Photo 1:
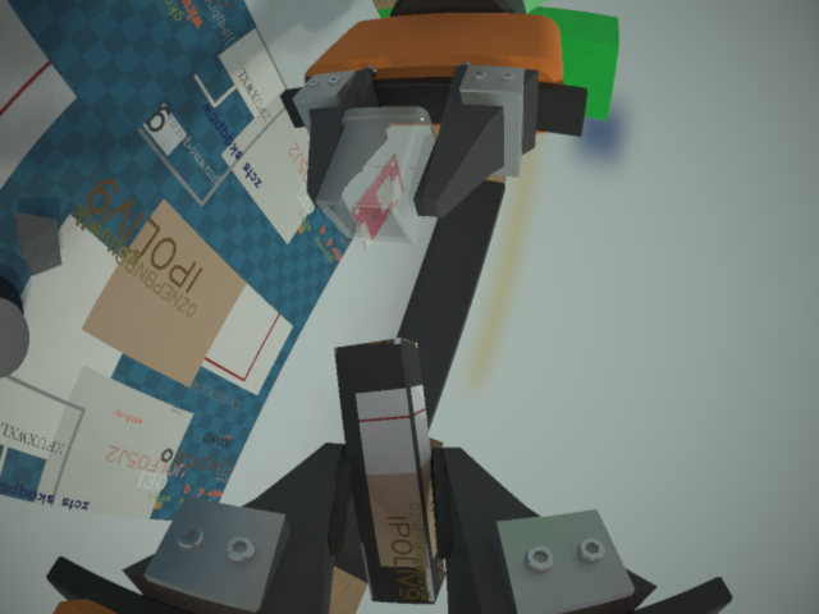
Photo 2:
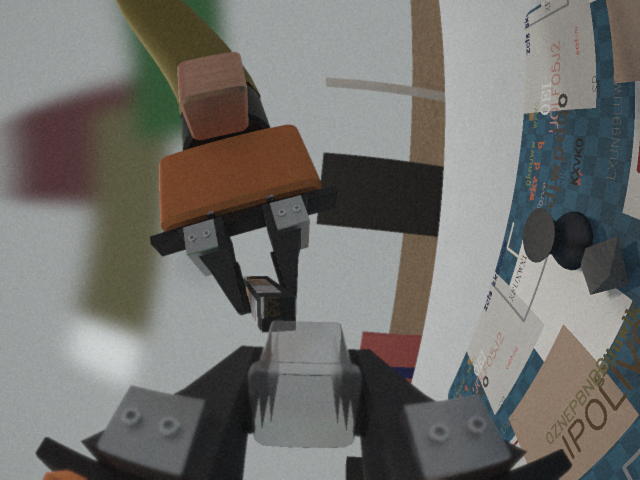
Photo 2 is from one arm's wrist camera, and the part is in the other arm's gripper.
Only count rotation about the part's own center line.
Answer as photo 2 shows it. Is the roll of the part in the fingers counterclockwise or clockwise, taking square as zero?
Clockwise
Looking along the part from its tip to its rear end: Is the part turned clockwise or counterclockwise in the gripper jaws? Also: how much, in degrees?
17° clockwise
